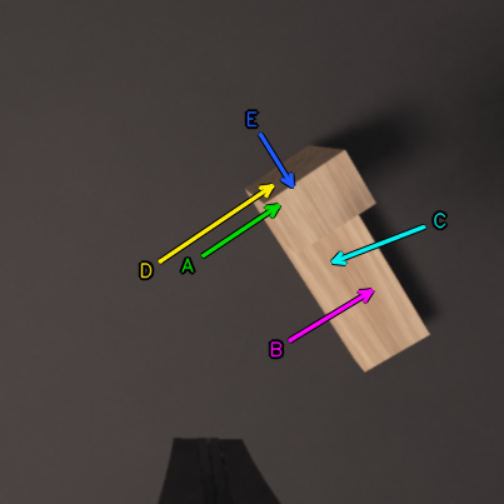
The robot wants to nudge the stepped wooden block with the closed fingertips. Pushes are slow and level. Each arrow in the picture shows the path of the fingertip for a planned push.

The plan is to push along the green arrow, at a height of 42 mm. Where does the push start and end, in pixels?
From (203, 255) to (277, 206)

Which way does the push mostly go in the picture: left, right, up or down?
right

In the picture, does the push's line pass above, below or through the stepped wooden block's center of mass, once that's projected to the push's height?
Above it

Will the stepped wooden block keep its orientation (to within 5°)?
No.
